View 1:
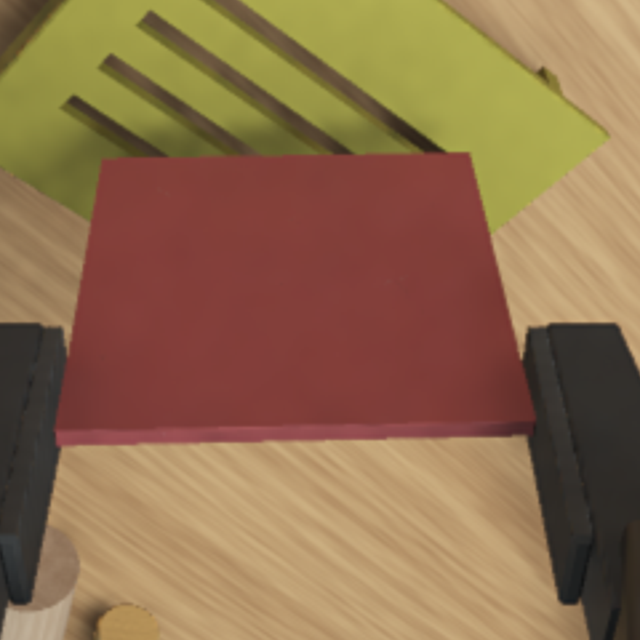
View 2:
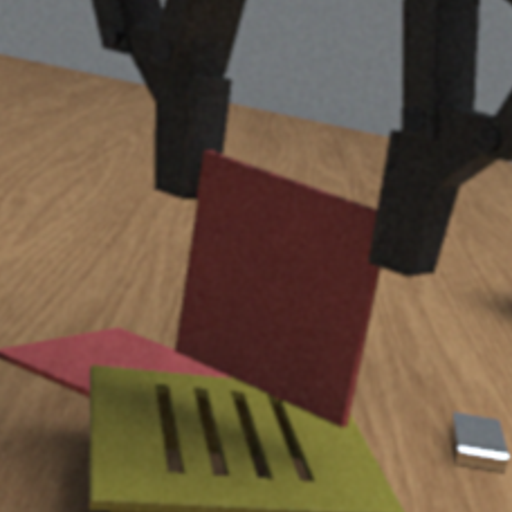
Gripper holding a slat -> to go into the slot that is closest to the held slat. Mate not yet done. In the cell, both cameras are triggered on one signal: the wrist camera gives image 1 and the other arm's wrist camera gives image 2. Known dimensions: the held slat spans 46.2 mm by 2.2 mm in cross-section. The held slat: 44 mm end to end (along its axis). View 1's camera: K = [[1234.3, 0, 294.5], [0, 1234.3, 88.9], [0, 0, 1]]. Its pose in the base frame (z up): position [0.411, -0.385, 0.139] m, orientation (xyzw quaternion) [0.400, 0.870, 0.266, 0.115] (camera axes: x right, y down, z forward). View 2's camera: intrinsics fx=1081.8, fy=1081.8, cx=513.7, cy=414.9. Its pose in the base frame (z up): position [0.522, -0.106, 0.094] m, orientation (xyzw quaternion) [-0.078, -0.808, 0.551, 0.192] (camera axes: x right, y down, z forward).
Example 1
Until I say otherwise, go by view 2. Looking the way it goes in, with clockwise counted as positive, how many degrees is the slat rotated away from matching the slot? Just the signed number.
-40.8

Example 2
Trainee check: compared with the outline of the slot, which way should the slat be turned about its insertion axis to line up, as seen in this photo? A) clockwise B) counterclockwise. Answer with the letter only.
A

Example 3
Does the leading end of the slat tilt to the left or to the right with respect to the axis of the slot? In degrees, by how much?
Left, 0.9°

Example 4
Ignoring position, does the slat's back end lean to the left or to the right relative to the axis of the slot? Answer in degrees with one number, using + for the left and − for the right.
-0.9
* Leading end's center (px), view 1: (286, 161)
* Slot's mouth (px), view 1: (285, 117)
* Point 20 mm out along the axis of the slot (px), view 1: (286, 213)
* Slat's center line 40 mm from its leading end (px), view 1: (295, 402)
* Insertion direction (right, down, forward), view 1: [-0.01, -0.55, 0.83]
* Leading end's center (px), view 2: (257, 388)
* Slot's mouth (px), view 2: (249, 431)
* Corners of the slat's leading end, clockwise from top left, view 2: (174, 351), (181, 350), (347, 426), (341, 428)
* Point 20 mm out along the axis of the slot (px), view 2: (264, 342)
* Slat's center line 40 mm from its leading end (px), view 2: (291, 201)
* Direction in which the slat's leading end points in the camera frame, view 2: [-0.24, 0.92, 0.32]
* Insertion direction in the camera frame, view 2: [-0.22, 0.92, 0.32]
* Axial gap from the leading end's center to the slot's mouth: 9.9 mm
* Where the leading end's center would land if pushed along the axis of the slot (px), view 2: (250, 431)
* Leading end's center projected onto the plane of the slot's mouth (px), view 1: (286, 116)

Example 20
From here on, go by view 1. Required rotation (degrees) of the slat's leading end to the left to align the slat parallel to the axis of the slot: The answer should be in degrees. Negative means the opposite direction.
-0.8
